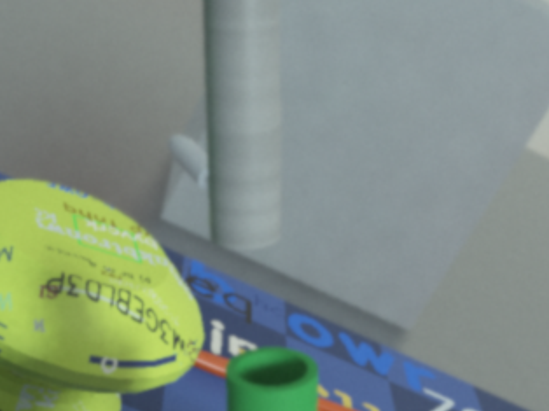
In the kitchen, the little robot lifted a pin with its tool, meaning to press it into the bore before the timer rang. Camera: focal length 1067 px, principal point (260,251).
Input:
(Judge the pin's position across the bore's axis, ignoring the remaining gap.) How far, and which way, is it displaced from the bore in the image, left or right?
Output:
3.6 mm left
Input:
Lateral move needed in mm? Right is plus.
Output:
3.6 mm
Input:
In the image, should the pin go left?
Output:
No
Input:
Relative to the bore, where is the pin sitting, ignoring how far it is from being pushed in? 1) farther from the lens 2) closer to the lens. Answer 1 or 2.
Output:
1
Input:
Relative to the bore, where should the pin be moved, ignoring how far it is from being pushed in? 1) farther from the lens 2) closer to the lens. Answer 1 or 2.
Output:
2
